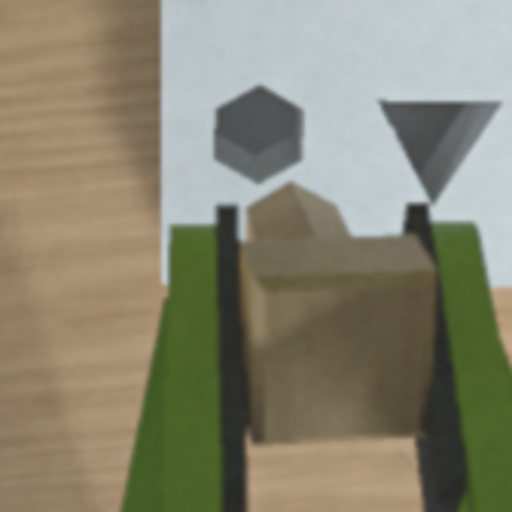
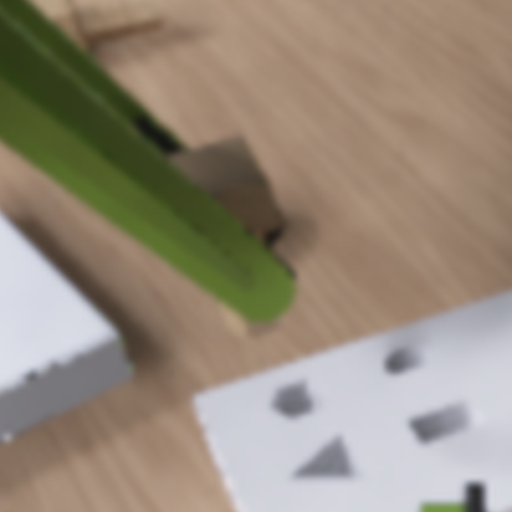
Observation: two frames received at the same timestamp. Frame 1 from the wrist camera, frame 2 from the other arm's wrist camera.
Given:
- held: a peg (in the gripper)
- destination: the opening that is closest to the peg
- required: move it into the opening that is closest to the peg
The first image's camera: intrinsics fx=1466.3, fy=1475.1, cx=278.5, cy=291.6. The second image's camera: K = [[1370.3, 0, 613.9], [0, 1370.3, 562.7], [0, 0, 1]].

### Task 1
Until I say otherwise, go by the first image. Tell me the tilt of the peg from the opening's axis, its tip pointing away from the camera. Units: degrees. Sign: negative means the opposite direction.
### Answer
-1
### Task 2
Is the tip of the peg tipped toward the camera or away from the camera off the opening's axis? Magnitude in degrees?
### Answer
toward, 1°
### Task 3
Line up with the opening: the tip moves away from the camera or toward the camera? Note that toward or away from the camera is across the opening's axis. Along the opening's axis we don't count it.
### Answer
toward
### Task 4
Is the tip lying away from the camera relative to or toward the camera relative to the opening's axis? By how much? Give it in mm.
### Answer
away, 4.2 mm
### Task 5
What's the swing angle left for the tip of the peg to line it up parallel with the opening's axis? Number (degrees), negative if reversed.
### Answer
-4
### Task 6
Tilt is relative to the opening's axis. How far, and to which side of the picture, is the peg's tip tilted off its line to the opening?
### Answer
4° to the left
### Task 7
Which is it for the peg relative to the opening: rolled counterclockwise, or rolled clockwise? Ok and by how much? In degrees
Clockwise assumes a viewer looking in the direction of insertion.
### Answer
counterclockwise, 1°
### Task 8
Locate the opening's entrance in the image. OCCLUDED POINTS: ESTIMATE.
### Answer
(259, 135)
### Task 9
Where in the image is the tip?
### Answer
(290, 230)
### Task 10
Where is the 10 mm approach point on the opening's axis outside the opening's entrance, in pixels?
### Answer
(262, 159)
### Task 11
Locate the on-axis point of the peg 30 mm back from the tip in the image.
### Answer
(337, 347)
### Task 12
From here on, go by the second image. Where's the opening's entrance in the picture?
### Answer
(298, 398)
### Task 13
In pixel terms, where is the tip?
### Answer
(255, 319)
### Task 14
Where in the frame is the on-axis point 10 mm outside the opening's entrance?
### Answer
(287, 359)
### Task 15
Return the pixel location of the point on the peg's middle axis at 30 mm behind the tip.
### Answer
(216, 184)
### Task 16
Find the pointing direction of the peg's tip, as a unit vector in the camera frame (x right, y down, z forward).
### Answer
[0.02, 0.62, 0.78]
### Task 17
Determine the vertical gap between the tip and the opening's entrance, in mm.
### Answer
22.9 mm
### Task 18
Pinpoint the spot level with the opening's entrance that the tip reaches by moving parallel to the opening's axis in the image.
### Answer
(283, 412)
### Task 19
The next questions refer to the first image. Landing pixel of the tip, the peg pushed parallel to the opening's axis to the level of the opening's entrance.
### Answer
(278, 166)
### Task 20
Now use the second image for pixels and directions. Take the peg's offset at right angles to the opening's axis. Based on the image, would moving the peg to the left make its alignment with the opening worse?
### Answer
Yes
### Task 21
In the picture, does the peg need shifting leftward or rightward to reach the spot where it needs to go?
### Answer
It needs shifting rightward.
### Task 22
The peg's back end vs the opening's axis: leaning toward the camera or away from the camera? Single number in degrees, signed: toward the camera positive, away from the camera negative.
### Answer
4
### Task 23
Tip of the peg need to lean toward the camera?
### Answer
Yes
